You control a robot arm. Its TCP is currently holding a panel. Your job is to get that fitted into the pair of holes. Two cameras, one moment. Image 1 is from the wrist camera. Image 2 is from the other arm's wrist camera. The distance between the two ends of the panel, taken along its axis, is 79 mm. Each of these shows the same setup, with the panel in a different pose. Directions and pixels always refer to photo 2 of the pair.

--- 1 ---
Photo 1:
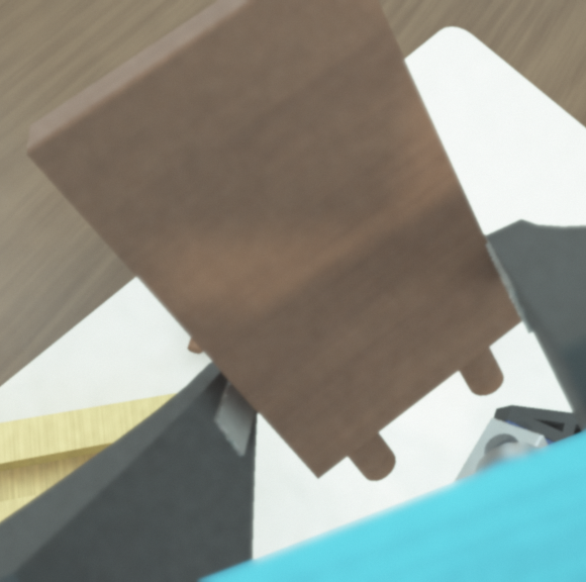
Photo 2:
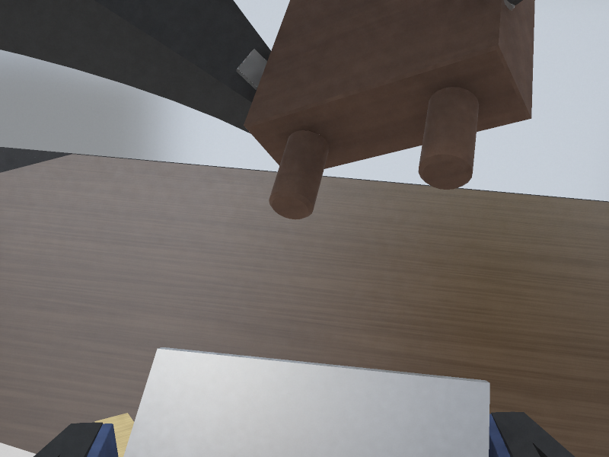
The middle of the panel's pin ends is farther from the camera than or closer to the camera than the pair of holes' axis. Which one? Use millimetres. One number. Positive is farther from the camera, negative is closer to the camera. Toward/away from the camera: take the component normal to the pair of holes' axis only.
-1.8
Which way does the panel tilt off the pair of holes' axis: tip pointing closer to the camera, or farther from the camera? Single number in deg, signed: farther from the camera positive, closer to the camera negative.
-1.6
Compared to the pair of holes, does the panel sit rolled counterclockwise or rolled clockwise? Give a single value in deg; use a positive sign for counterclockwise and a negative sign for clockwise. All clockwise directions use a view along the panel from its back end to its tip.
-23.2
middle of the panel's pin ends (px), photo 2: [361, 193]
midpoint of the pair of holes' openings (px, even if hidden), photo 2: [322, 381]
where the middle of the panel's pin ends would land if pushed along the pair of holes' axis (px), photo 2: [333, 378]

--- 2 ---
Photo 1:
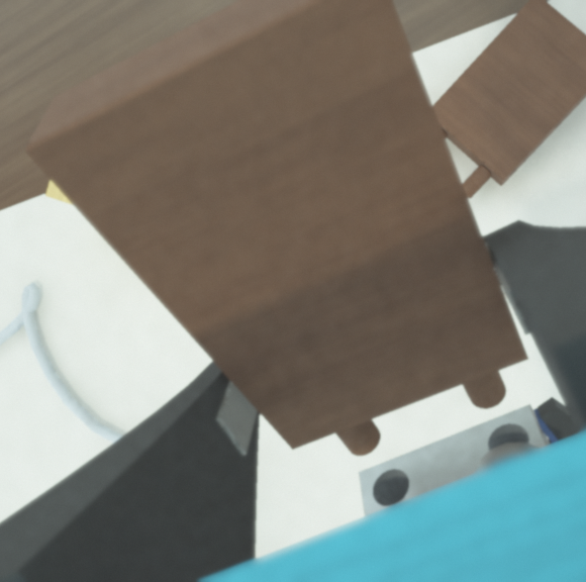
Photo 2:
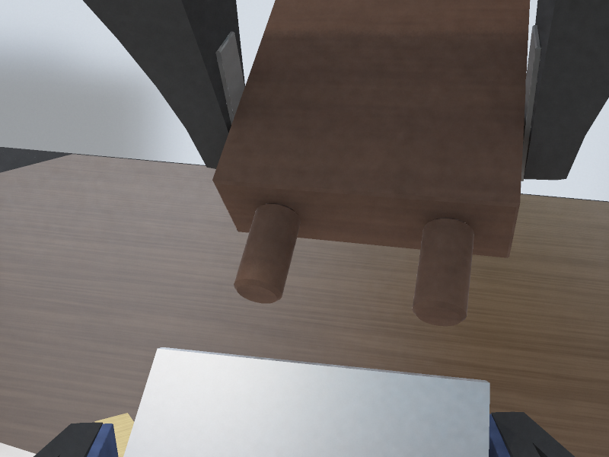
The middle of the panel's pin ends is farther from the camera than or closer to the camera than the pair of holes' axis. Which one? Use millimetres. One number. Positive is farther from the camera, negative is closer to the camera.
2.9
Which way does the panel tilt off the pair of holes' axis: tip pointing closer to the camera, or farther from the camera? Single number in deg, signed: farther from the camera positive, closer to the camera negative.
1.7
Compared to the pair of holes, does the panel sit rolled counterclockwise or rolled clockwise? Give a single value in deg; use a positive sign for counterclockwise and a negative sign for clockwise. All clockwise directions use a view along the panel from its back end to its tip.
0.3
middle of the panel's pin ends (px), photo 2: [344, 305]
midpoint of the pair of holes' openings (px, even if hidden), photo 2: [322, 381]
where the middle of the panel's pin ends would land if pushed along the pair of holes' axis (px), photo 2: [331, 390]

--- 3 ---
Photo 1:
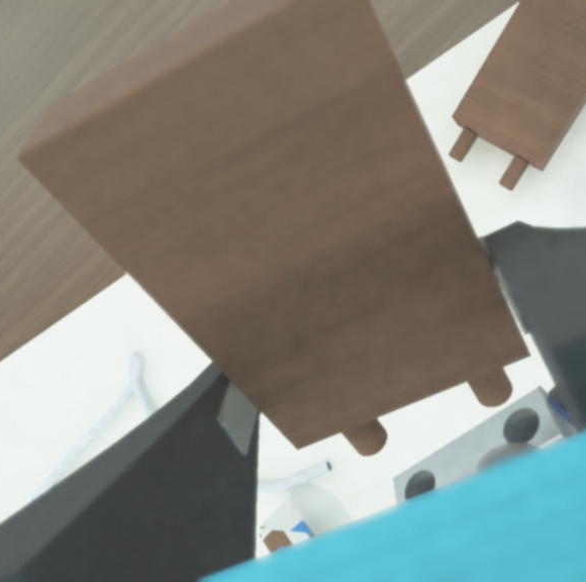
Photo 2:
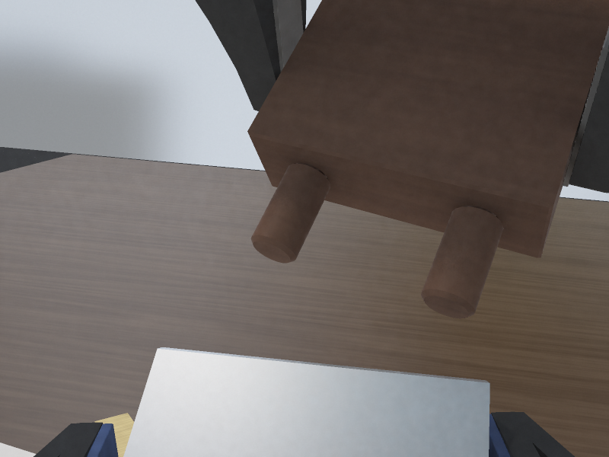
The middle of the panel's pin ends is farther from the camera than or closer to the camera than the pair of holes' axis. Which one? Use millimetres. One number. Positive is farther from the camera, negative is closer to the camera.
-0.5
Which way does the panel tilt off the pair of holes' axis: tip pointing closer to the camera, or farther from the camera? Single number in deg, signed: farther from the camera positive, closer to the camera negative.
7.0
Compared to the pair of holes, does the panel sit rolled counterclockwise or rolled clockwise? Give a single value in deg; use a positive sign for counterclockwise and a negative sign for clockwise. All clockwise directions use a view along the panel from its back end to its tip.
-0.9
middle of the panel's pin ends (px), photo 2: [354, 278]
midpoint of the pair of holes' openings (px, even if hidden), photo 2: [322, 381]
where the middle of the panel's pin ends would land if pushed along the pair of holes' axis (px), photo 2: [338, 383]

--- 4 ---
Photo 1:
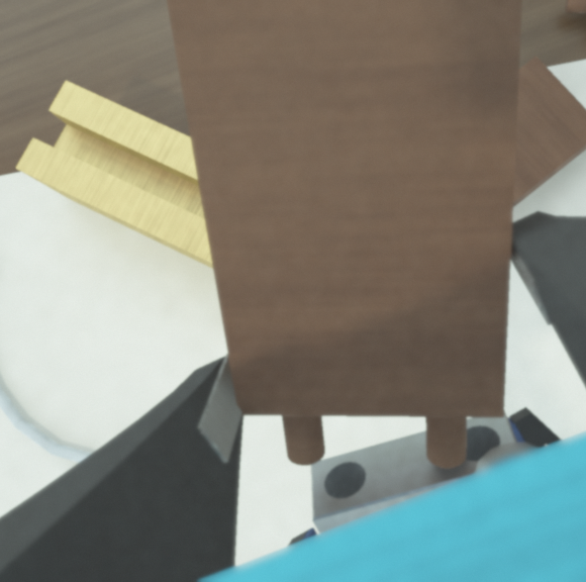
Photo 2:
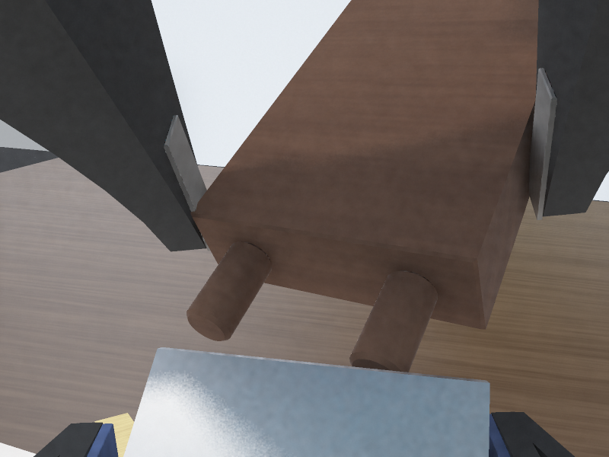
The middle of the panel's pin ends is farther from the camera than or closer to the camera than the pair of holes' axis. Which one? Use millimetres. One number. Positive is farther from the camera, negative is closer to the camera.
1.4
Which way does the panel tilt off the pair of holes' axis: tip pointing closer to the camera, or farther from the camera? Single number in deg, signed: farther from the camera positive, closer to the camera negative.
-4.9
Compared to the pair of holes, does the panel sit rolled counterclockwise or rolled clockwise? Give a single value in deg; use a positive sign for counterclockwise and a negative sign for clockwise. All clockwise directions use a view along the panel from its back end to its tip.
-8.9
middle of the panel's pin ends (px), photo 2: [284, 349]
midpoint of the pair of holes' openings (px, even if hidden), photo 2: [322, 381]
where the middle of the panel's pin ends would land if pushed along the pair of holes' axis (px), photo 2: [278, 377]

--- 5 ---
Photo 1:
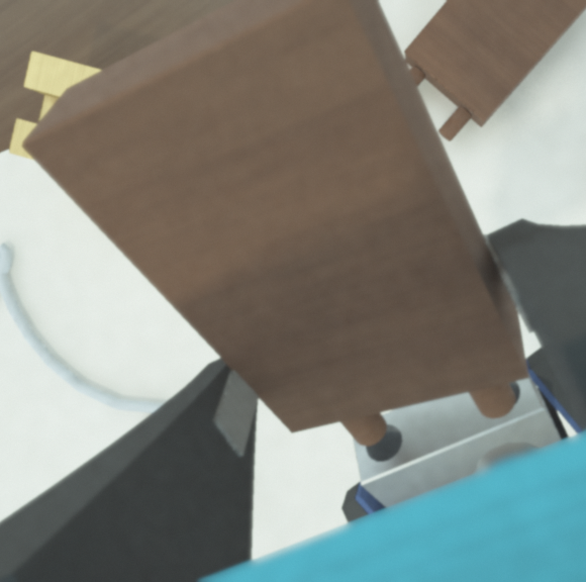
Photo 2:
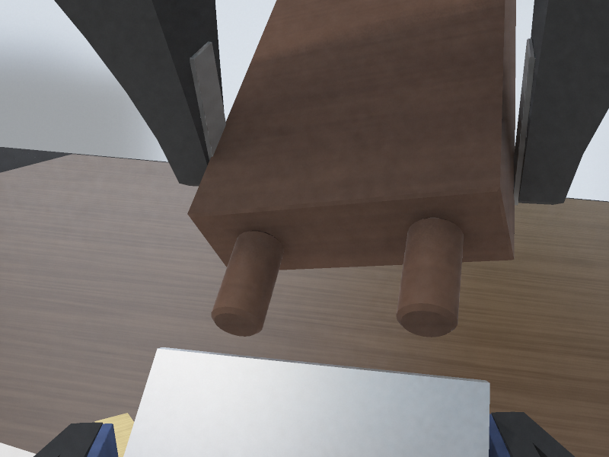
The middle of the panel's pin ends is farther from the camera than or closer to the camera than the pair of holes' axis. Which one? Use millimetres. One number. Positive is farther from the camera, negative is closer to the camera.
-3.1
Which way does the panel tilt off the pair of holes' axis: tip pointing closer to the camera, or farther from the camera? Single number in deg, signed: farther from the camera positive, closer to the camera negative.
-5.5
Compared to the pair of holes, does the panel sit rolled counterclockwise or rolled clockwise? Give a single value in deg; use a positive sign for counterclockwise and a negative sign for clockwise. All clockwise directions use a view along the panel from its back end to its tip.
-11.8
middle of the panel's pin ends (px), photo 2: [324, 324]
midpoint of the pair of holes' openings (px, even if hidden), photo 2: [322, 381]
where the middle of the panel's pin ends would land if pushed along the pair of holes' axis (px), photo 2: [316, 372]

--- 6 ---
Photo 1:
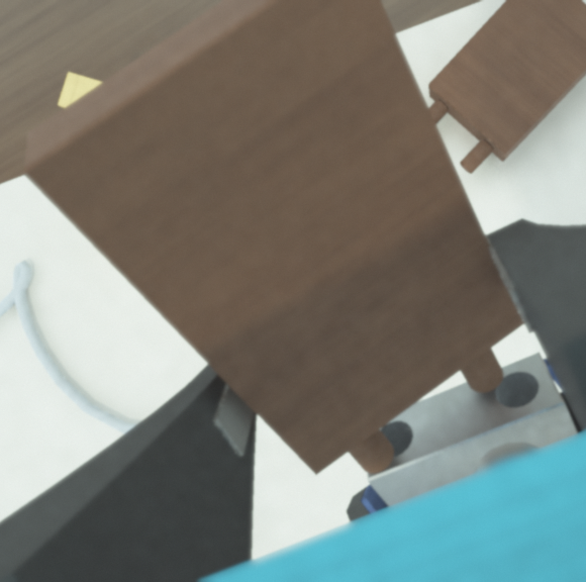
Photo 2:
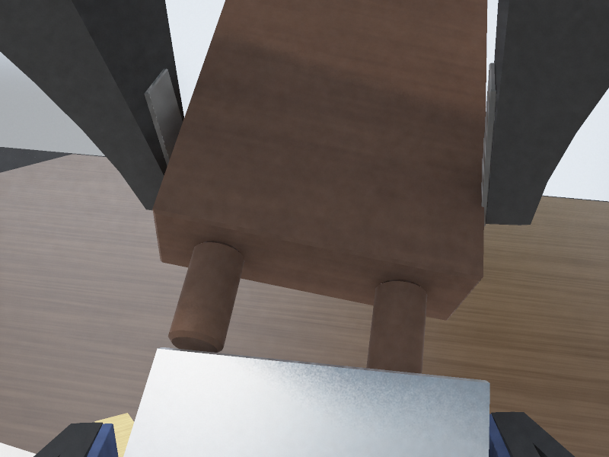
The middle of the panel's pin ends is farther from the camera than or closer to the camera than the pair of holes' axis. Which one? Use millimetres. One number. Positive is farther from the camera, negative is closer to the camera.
0.8
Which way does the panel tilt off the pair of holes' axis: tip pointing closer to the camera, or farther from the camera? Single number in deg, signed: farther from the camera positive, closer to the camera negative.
0.2
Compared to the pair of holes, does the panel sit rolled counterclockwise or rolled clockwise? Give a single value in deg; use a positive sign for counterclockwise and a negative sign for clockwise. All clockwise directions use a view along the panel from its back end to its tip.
17.4
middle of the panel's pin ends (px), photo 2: [293, 366]
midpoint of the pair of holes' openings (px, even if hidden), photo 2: [322, 381]
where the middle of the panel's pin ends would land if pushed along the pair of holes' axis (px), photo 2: [291, 378]
